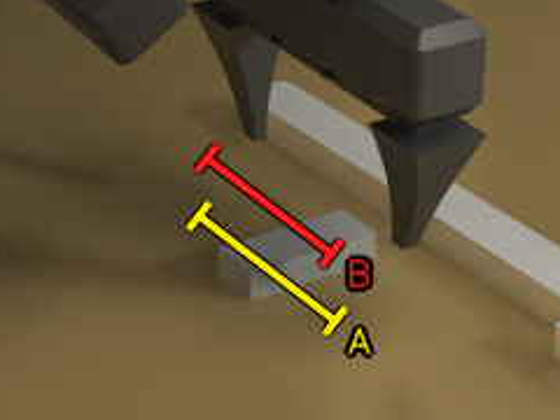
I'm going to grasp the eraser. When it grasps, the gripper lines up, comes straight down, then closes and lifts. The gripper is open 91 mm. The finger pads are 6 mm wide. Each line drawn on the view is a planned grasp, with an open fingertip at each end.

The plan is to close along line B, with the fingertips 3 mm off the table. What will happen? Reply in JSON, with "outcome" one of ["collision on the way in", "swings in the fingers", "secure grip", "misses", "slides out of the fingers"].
{"outcome": "collision on the way in"}
